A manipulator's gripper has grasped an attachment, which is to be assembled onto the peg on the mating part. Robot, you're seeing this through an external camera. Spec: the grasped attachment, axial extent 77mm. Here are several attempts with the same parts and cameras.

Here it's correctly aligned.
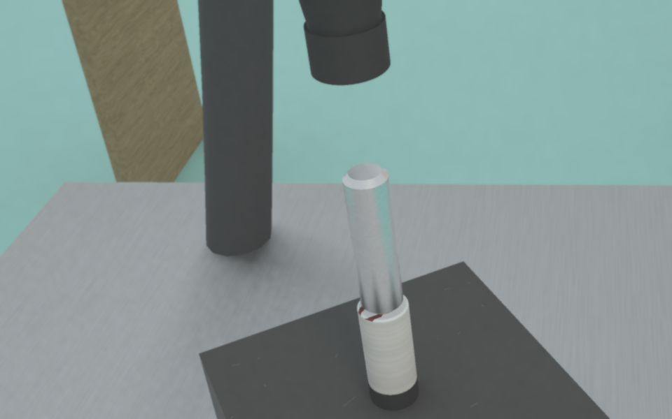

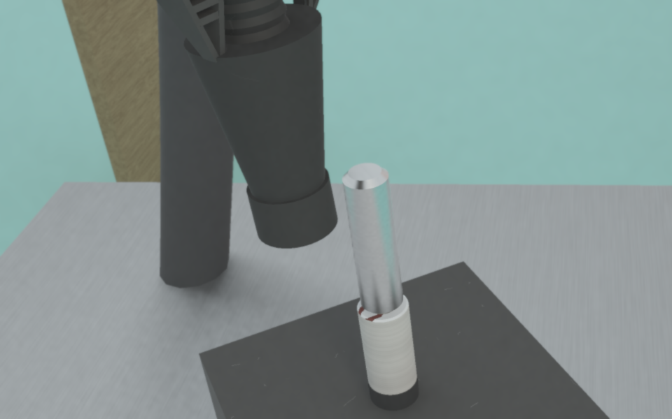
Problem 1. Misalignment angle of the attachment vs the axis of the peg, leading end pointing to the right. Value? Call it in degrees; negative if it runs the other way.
2
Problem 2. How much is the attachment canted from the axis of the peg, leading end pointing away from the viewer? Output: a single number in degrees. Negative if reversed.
-2
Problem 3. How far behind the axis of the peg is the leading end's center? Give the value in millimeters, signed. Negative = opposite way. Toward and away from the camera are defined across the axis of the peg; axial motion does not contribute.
-26.9
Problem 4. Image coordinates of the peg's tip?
(364, 171)
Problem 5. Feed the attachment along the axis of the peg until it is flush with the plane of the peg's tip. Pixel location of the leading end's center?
(298, 229)

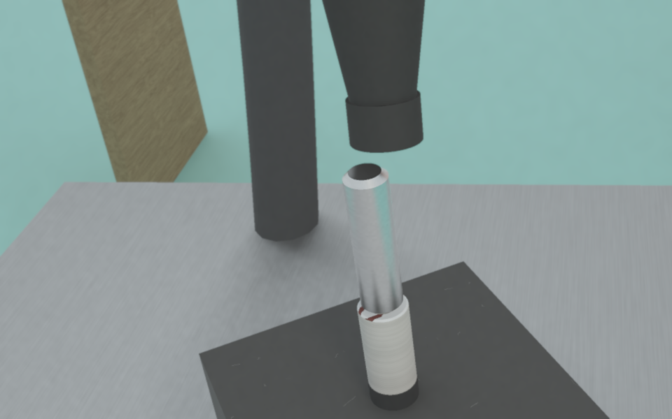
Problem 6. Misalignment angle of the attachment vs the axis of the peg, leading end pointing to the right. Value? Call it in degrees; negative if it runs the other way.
-2
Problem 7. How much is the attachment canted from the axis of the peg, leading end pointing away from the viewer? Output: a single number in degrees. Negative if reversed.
-11
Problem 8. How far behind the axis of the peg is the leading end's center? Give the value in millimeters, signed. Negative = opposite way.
8.7
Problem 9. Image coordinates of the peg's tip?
(364, 171)
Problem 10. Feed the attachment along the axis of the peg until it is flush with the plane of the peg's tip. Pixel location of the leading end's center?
(388, 154)

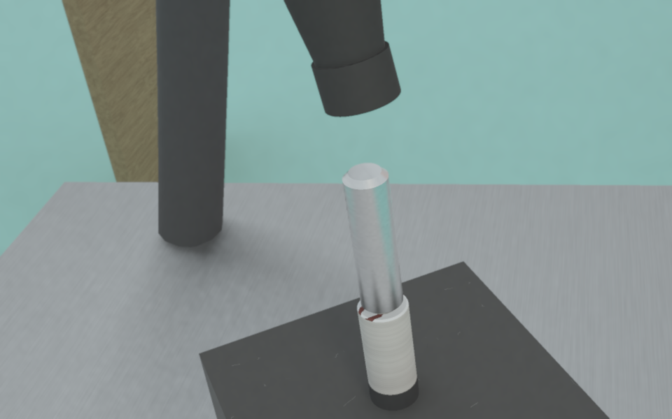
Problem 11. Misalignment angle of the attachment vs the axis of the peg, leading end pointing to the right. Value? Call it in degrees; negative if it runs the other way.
8
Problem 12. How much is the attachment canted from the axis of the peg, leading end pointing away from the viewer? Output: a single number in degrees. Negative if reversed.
-8
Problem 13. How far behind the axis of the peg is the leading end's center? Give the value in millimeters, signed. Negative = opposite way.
-1.8
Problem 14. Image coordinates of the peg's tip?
(364, 171)
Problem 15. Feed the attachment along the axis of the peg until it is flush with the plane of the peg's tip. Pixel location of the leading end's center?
(372, 173)

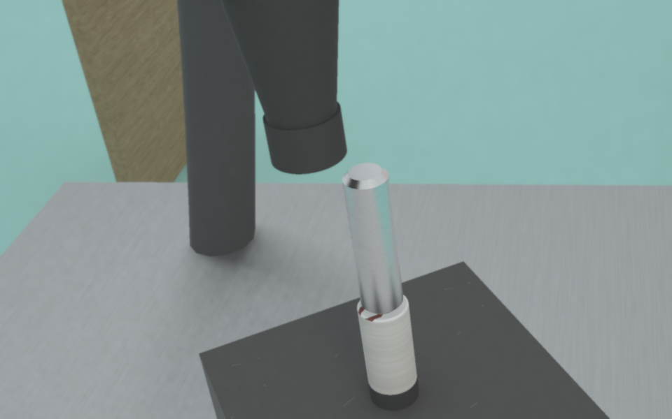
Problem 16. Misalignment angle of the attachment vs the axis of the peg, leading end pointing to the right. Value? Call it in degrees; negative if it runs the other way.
0
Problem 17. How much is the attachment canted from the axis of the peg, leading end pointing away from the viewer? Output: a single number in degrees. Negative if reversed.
-2
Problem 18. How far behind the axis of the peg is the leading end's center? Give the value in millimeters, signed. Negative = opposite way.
-1.7
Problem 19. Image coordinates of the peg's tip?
(364, 171)
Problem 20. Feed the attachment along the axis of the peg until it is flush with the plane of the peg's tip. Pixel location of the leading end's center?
(313, 182)

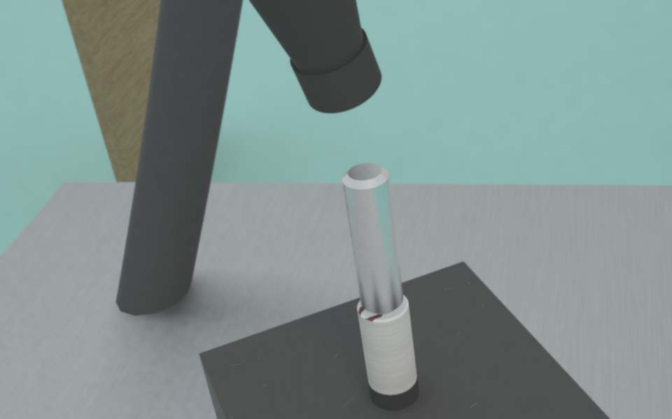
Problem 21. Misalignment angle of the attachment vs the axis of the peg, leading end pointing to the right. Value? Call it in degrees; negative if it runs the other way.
12
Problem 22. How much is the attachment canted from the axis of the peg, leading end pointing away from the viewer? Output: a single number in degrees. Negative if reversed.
11
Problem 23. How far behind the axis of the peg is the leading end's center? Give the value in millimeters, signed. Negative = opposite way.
2.4
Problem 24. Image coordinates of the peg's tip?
(364, 171)
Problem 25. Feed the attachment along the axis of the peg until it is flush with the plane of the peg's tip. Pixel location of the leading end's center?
(355, 168)

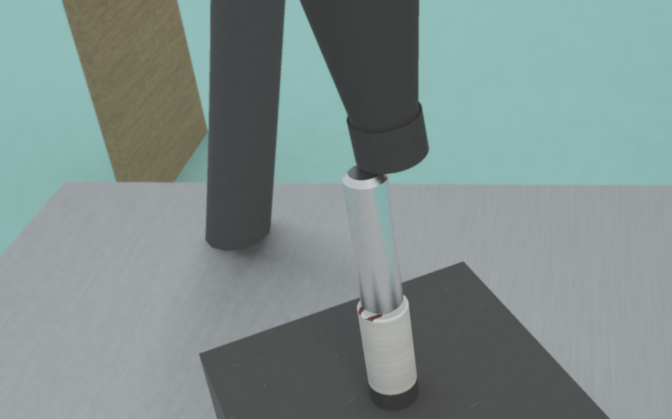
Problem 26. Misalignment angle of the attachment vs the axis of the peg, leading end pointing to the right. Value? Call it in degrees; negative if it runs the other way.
4
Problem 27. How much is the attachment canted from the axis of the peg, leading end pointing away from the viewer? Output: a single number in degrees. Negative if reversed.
1
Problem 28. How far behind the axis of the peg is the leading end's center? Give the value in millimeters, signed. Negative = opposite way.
5.1
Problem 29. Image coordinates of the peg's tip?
(364, 171)
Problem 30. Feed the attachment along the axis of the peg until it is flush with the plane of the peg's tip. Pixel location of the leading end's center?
(392, 159)
